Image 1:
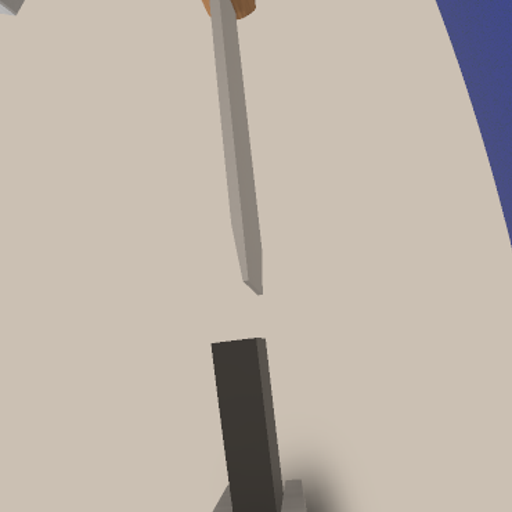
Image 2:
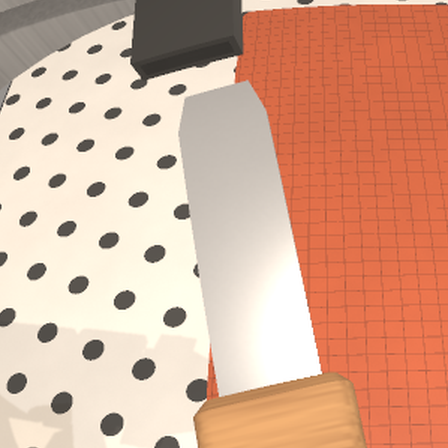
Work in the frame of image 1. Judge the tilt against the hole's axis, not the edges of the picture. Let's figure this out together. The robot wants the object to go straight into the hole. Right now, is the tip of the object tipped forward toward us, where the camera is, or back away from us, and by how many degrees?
Forward toward us, 7 degrees.
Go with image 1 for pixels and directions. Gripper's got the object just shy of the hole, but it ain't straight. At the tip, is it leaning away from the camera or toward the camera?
Toward
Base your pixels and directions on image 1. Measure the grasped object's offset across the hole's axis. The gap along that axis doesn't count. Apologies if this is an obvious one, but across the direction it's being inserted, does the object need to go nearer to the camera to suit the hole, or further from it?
nearer
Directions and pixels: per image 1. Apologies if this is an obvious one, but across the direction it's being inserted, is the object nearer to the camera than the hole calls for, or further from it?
further
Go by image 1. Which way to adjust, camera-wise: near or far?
Near.
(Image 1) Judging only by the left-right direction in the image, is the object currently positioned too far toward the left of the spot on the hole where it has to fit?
No
